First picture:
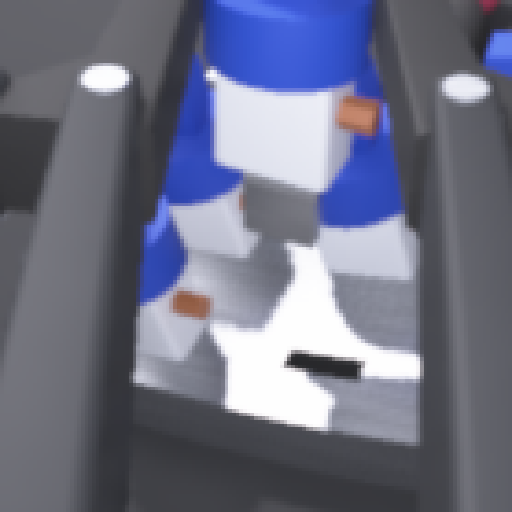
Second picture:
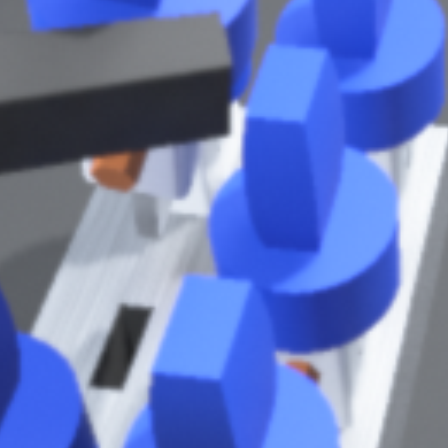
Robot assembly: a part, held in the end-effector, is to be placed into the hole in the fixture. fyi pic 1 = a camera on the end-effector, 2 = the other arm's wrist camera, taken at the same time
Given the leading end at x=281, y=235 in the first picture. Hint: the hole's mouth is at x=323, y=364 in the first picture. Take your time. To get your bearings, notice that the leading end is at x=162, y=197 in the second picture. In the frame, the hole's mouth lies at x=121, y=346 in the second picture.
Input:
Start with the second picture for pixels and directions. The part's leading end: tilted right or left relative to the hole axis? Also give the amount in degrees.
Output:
3° left
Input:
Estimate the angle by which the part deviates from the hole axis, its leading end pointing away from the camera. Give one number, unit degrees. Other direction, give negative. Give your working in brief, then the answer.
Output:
If it were straight, the part would be seen about 46° from end-on
It's seen about 31° from end-on
Its rear end leans 46 - 31 = 15° closer to the camera, so its leading end points farther from the camera
Final answer: +15
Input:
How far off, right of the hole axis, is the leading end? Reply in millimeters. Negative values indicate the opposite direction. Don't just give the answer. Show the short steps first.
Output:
Leading end at x=162, y=197, hole at x=121, y=346
Gap along the axis ≈ 26.5 mm
Pushed straight in, it lands at x=191, y=324
Its miss has a component of 72.9 px right
Scale that way ≈ 7.08 px/mm
Offset = 72.9 / 7.08 = 10.3 mm
Final answer: +10.3
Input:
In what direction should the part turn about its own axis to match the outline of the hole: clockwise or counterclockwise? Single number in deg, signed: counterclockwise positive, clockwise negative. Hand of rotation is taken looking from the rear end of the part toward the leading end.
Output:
+1
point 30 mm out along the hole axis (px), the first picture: x=284, y=262
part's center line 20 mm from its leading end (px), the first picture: x=283, y=144
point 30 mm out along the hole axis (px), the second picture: x=80, y=201
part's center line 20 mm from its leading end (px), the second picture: x=155, y=113
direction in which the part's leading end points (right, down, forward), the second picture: [-0.15, 0.48, 0.86]
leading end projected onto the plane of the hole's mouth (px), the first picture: x=314, y=325
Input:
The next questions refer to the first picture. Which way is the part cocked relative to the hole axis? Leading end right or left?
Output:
left
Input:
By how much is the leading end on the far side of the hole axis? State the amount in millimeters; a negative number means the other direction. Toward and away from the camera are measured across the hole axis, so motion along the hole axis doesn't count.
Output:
+10.3
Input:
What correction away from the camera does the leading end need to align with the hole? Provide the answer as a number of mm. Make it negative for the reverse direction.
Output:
-10.3
